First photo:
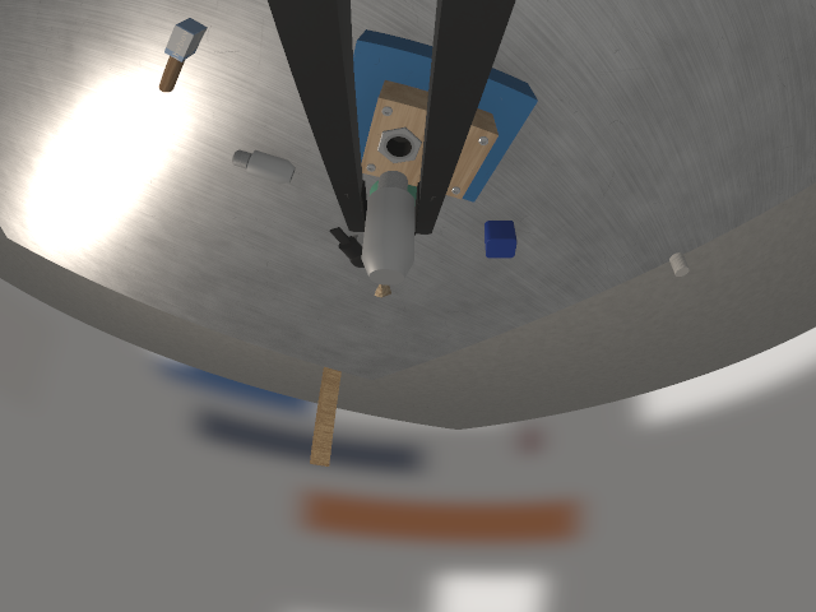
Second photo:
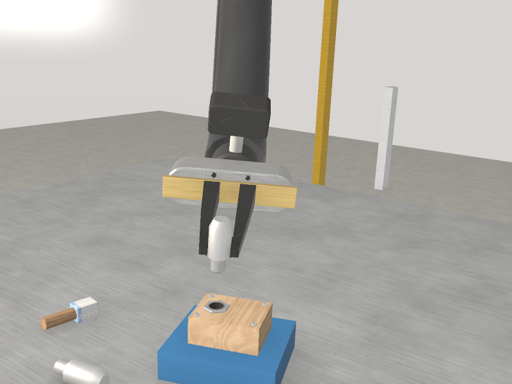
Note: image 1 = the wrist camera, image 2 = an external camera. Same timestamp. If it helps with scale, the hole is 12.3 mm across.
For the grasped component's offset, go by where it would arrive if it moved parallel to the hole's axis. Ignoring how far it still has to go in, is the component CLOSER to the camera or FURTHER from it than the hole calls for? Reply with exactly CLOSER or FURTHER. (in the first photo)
CLOSER
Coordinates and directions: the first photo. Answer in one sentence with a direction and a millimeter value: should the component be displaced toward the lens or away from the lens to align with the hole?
It should be displaced 3.7 mm away from the lens.
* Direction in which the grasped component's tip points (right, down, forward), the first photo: [0.03, -0.93, 0.38]
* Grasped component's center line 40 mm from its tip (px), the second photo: (220, 226)
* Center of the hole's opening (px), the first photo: (399, 146)
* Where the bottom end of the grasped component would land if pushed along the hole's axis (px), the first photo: (399, 140)
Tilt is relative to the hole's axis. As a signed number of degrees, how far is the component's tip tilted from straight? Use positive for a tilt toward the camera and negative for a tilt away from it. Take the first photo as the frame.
+6°
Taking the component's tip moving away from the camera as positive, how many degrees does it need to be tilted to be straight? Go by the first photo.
6°
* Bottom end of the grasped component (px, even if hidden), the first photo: (393, 177)
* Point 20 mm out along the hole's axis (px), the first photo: (395, 170)
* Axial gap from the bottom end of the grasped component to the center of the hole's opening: 29.8 mm
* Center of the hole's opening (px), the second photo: (216, 305)
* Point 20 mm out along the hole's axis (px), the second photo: (216, 283)
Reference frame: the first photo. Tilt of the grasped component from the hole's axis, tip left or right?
Left
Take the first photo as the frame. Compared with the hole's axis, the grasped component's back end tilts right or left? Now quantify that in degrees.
Right, 3 degrees
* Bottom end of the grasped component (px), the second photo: (217, 270)
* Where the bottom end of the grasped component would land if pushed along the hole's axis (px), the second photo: (217, 303)
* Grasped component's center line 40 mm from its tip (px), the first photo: (387, 260)
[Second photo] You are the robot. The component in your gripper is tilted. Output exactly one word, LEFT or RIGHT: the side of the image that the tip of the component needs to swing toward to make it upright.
RIGHT
